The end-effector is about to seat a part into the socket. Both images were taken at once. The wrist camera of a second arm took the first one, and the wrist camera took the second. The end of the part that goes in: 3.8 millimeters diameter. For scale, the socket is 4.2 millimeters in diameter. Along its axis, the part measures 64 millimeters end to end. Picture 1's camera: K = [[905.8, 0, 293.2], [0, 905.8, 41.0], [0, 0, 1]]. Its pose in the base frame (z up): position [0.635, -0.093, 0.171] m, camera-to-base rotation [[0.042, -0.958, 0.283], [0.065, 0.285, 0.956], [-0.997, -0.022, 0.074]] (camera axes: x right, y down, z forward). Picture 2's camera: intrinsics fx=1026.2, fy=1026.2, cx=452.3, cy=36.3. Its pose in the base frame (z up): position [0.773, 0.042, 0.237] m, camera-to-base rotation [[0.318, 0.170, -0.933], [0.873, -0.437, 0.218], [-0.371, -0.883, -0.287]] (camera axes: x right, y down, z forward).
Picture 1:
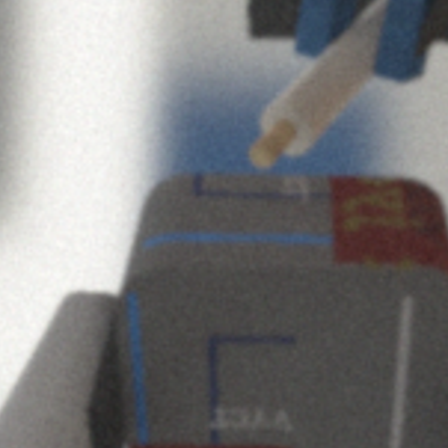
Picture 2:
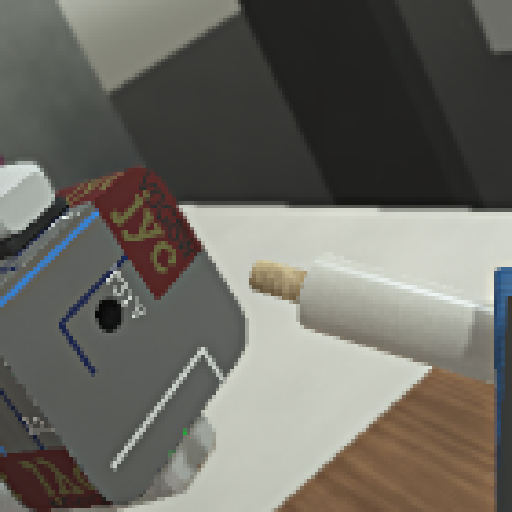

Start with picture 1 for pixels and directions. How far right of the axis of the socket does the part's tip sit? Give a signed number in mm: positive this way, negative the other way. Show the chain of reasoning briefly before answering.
Leading end at [260, 157], socket at [261, 286]
Gap along the axis ≈ 27.5 mm
Pushed straight in, it lands at [250, 283]
Its miss has a component of 11.4 px left
Scale that way ≈ 8.57 px/mm
Offset = 11.4 / 8.57 = 1.3 mm
Answer: -1.3
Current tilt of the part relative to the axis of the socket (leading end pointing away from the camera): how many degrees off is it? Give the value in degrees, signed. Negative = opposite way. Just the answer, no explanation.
5
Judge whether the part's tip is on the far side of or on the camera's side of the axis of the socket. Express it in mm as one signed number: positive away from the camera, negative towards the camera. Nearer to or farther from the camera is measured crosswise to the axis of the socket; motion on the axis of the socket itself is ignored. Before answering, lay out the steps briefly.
Picture 1: leading end at [260, 157], socket at [261, 286]
Picture 2: leading end at [257, 274], socket at [109, 314]
Let g be the gap along the axis, d the offset away from picture 1's camera, and s the offset to the right in picture 1
s ≈ -1.3 mm
In picture 1 it looks 17.9 mm out along the axis: 0.64 g - 0.77 d - 0.01 s = 17.9
In picture 2 it looks 17.2 mm out along the axis: 0.65 g + 0.63 d + 0.43 s = 17.2
Solving: g = 27.6 mm, d = -0.3 mm
Answer: -0.3
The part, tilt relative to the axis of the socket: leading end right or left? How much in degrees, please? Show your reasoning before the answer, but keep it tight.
Leading end at [260, 157]
30 mm back along its center line: [346, 66]
If it were straight, that would be at [267, 65]
The difference has a component of 77.7 px right
At about 5.8 px/mm, that's 77.7 / 5.8 = 13.4 mm
Its tail end leans asin(13.4 / 30) = 27° that way, so its leading end points left
Answer: 27° left
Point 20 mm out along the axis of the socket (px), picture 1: [267, 189]
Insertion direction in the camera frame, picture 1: [-0.01, 0.42, -0.91]
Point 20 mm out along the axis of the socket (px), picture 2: [219, 290]
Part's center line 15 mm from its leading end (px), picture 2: [369, 306]
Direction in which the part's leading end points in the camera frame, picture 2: [-0.93, -0.17, 0.34]
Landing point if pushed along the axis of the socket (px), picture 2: [102, 309]
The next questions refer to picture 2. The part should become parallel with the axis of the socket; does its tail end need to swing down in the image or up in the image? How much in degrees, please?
25° up
